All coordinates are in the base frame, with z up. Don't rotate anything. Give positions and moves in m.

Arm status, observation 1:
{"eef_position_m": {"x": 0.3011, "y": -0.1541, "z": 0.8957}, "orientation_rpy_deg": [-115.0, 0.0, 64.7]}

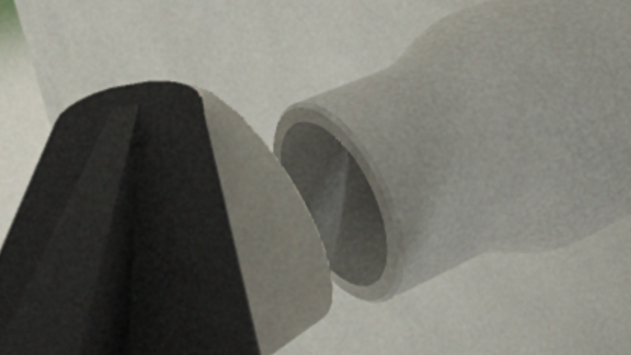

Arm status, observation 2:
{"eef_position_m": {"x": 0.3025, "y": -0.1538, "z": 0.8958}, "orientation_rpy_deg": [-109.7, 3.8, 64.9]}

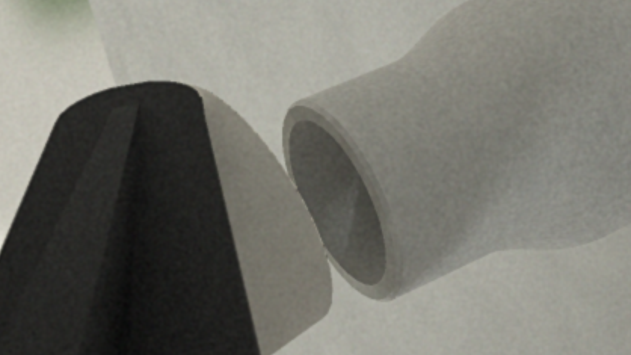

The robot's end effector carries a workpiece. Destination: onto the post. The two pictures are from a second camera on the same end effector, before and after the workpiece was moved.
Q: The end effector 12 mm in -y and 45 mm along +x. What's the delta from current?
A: {"x": 0.0450, "y": -0.0120, "z": 0.0000}
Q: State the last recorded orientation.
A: [-109.7, 3.8, 64.9]
